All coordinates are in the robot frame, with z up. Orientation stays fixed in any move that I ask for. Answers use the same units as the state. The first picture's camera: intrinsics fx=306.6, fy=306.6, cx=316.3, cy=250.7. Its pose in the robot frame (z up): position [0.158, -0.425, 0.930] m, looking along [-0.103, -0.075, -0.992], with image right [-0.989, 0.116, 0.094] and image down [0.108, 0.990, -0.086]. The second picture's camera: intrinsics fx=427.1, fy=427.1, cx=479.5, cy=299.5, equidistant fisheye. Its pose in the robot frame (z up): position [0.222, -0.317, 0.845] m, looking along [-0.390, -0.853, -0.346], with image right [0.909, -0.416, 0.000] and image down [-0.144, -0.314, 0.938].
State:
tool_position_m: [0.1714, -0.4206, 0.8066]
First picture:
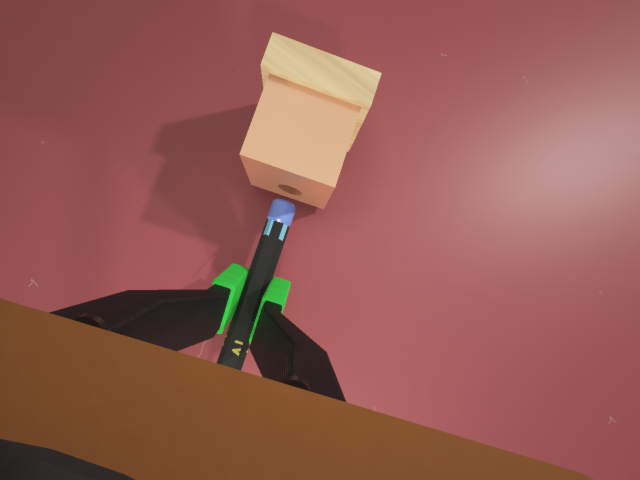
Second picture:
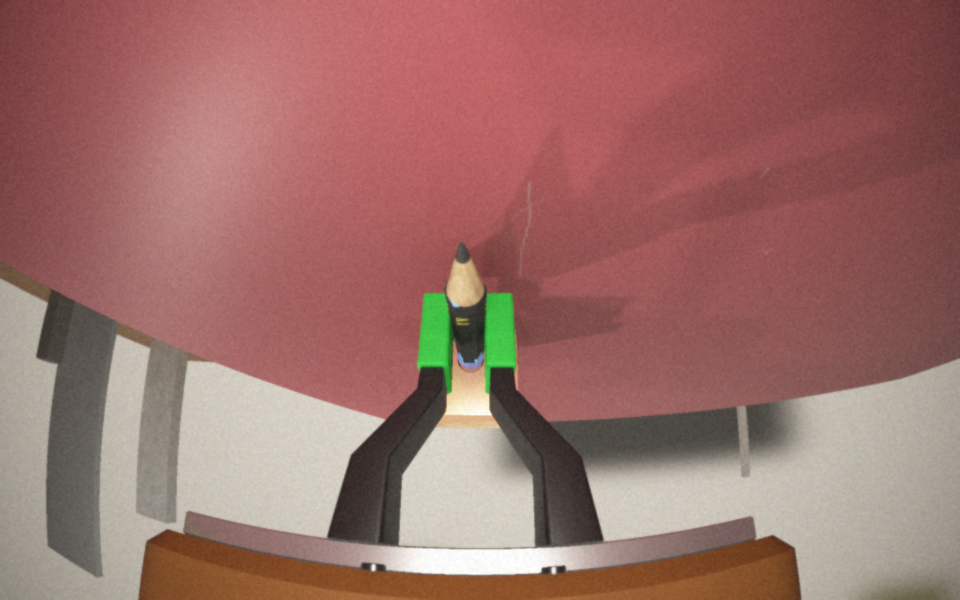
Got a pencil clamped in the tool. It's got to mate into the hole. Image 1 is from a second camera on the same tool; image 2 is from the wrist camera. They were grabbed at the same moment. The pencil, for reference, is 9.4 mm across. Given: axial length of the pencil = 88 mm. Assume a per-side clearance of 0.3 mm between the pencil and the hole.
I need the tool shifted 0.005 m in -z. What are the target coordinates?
[0.1714, -0.4206, 0.8016]
